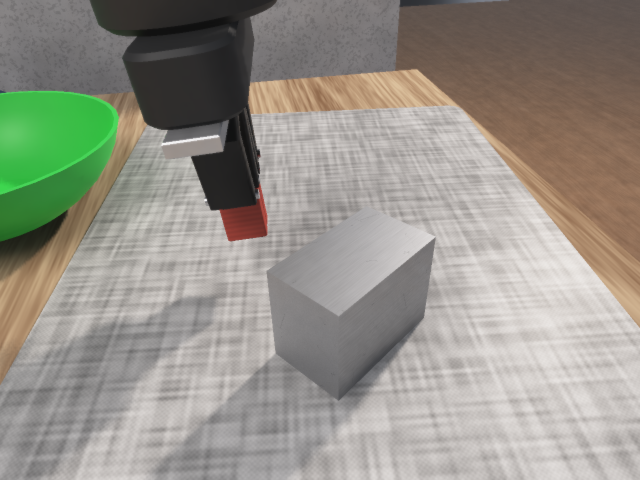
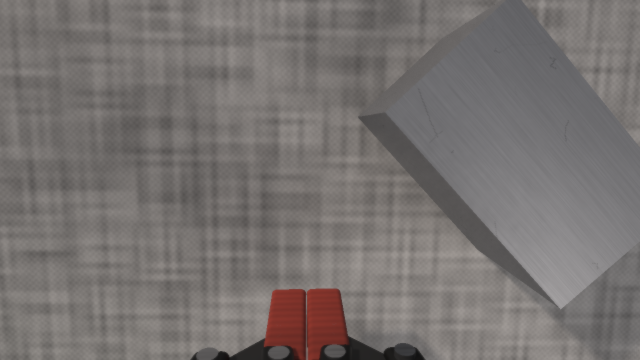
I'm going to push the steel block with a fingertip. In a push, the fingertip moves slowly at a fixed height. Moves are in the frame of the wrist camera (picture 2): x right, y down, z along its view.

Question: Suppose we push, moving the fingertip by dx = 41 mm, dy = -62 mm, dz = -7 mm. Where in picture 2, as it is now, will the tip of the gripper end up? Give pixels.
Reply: (454, 103)

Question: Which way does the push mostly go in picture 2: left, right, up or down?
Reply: up

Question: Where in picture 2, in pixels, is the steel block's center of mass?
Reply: (491, 152)

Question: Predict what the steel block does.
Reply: It slides, and turns clockwise by about 40° (seen from above).
